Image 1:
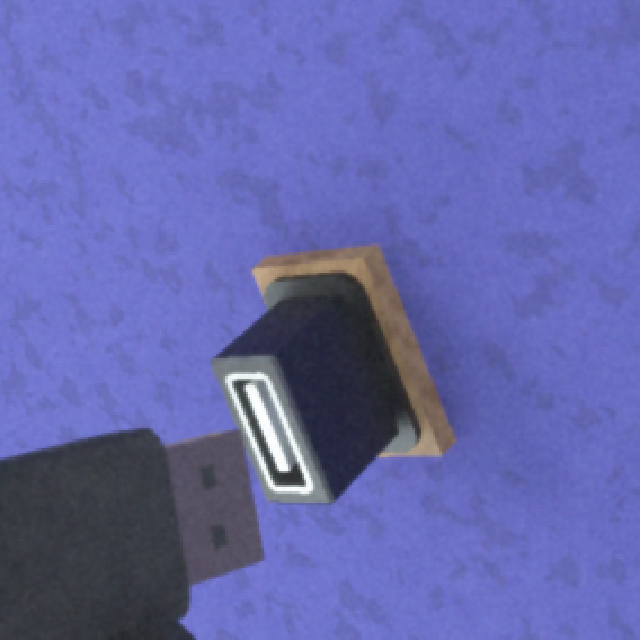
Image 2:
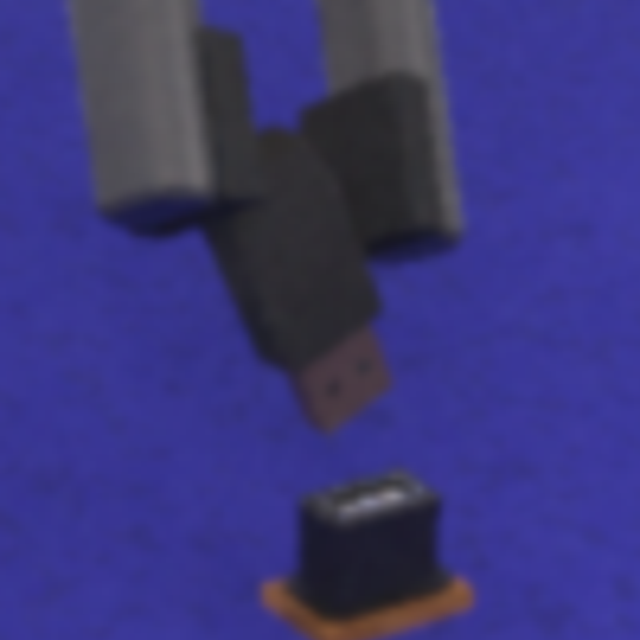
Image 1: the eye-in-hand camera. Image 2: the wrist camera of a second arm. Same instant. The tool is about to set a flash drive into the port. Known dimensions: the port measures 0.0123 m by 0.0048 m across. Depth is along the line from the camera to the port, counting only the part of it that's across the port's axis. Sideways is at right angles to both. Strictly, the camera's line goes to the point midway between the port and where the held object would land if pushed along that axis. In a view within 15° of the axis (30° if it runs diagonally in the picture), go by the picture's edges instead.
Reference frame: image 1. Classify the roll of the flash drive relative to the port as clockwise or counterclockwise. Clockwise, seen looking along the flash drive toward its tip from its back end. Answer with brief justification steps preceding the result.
Across its tip, its midline runs from (225, 430) to (249, 561)
Matched to the port, that would run from (229, 430) to (246, 561)
So it's rolled about 5° counterclockwise
Answer: counterclockwise
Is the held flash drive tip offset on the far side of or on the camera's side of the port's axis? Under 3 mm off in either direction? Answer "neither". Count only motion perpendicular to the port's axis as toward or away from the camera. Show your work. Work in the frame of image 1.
Image 1: tip at (237, 495), port at (269, 432)
Image 2: tip at (351, 405), port at (369, 494)
Let g be the gap along the axis, d the offset away from image 1's camera, and s the offset downward in image 1
s ≈ 2.2 mm
In image 1 it looks 6.1 mm out along the axis: 0.77 g + 0.64 d - 0.01 s = 6.1
In image 2 it looks 11.4 mm out along the axis: 0.88 g - 0.21 d + 0.43 s = 11.4
Solving: g = 11.0 mm, d = -3.7 mm
Answer: camera's side
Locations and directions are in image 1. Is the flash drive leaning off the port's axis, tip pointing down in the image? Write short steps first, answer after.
Tip at (237, 495)
20 mm back along its center line: (81, 542)
If it were straight, that would be at (103, 627)
The difference has a component of 75.8 px up in the image
At about 11.98 px/mm, that's 75.8 / 11.98 = 6.3 mm
Its back end leans asin(6.3 / 20) = 18° that way, so its tip points down in the image
Answer: yes
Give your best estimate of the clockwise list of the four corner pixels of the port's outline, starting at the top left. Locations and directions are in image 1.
(229, 379), (264, 377), (309, 487), (273, 486)
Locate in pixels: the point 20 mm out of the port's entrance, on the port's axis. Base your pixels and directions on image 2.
(370, 355)
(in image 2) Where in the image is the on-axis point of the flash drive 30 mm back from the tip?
(273, 216)
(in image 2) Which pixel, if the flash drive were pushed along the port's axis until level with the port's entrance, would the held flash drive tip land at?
(351, 480)
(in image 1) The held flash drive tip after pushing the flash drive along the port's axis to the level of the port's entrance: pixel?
(302, 432)
